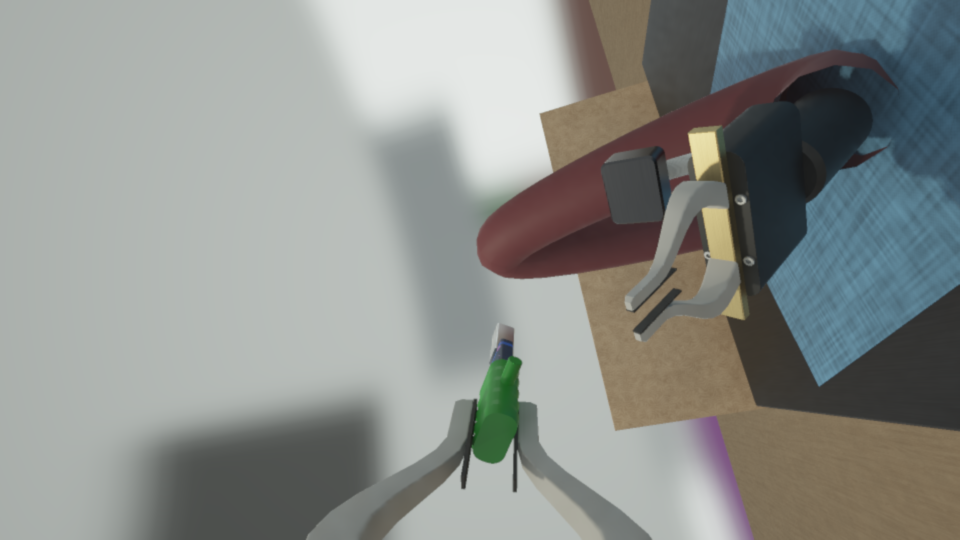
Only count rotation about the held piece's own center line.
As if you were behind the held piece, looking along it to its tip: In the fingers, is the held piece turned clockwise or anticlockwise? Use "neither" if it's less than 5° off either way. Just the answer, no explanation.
clockwise
